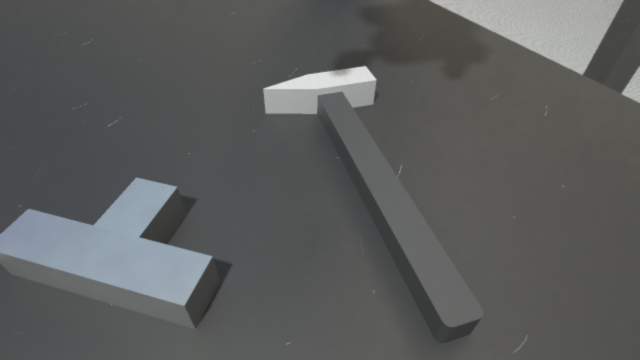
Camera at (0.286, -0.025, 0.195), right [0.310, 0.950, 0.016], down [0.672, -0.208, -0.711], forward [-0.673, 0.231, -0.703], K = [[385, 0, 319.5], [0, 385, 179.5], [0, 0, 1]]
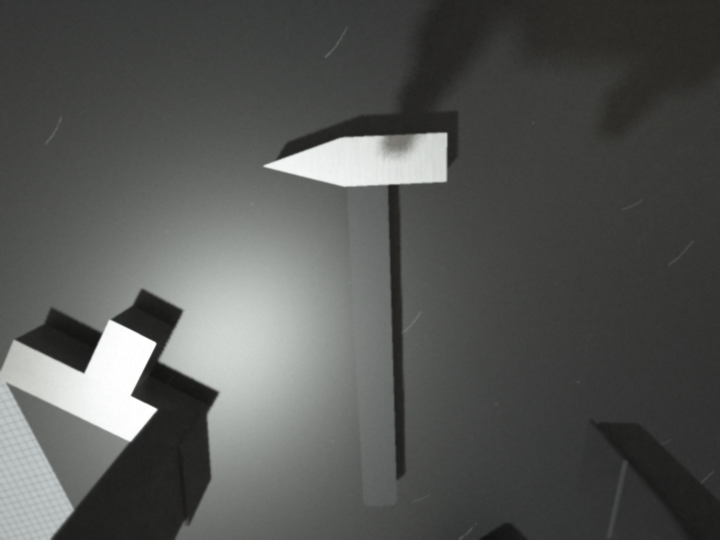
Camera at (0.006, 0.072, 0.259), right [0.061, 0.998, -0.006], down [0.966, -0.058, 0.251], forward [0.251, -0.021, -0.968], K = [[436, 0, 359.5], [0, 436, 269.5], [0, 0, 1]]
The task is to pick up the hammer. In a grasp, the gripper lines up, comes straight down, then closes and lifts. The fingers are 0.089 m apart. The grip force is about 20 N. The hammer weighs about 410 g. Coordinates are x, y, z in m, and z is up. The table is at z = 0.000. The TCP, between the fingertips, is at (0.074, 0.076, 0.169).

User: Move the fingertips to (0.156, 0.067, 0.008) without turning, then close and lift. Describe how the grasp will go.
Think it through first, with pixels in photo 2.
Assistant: Open fingertips: (299, 396) and (438, 400)
Their height above the table: 0.008 m
Way in: clear.
The fingers overlap it by 0.010 m from their tips.
Width at the pads: 0.022 m
Once gripped, the pads press on it head-on.
Weight: about 410 g
Center of mass: (372, 188), 0.133 m horizontally from the middle of where it's gripped
That's more twist than the pads can resist.
Answer: It swings in the fingers, since they grip too far from its center of mass.

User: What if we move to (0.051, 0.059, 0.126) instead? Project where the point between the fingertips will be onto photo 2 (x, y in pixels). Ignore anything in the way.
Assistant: (330, 305)

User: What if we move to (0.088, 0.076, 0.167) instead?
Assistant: (397, 491)

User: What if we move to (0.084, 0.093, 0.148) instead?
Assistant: (451, 429)

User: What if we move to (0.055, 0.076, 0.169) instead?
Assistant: (392, 377)
